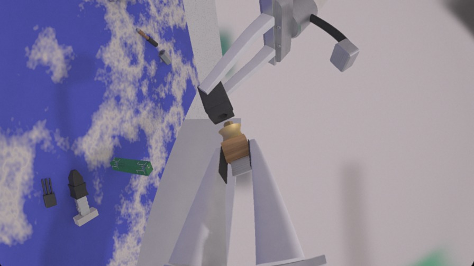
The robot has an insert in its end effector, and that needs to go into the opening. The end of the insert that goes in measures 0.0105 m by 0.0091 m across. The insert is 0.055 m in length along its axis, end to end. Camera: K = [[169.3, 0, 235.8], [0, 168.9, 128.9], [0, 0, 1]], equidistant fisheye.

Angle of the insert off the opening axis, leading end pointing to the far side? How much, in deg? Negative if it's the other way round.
0
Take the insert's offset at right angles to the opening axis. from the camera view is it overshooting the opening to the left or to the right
to the right
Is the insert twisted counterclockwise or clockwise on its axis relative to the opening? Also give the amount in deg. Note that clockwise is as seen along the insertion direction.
Can't tell exactly from this view: probably between 12 deg clockwise and 34 deg counterclockwise. A closer look or another angle would help.
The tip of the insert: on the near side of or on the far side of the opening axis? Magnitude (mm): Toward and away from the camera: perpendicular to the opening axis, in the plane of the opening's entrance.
Can't tell exactly from this view: somewhere between 1.0 mm to the far side and 11.0 mm to the far side. A closer look or another angle would help.
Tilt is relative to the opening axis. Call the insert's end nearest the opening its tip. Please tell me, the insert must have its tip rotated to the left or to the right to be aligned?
To the left.
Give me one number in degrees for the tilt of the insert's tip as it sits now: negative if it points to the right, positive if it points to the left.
-3°
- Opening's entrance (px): [222, 116]
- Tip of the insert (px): [227, 123]
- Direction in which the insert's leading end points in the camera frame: [-0.31, -0.87, 0.37]
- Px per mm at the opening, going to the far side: 0.4
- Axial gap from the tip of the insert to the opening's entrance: 6.8 mm
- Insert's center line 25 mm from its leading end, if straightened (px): [236, 144]
